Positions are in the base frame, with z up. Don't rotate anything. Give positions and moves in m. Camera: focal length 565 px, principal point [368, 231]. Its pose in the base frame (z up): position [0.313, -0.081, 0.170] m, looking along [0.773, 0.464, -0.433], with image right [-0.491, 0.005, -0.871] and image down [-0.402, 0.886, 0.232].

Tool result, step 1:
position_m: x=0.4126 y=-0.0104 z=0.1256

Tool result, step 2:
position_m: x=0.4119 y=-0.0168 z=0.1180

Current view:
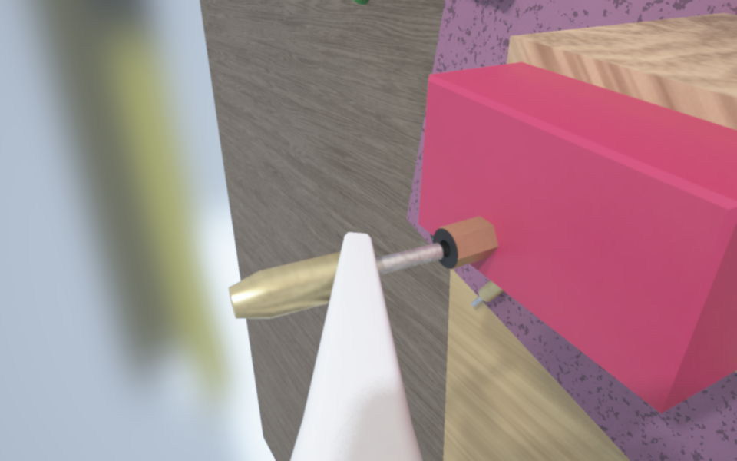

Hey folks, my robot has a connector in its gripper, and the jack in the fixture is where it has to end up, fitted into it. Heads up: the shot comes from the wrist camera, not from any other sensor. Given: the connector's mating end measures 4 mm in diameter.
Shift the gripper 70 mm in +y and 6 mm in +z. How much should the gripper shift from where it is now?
x=0.0000 y=0.0700 z=0.0060
